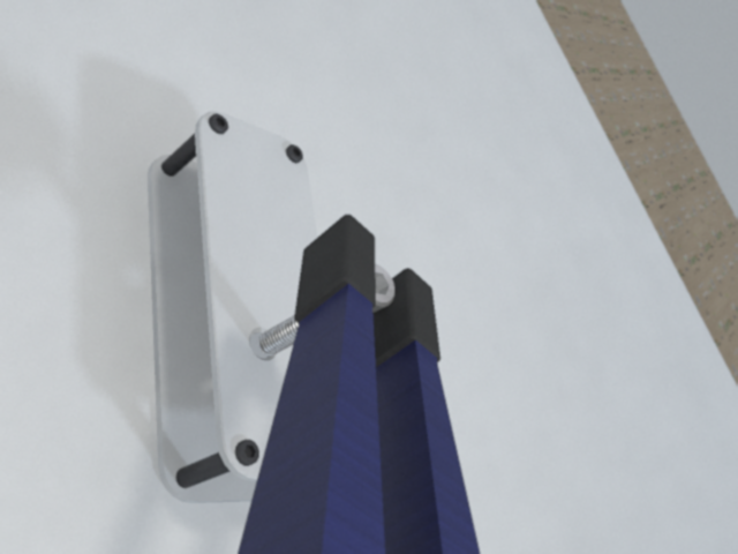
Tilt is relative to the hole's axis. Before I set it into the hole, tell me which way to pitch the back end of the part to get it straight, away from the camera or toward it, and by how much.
Away from the camera by 5°

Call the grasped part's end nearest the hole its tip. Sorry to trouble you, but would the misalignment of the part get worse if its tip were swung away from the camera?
Yes
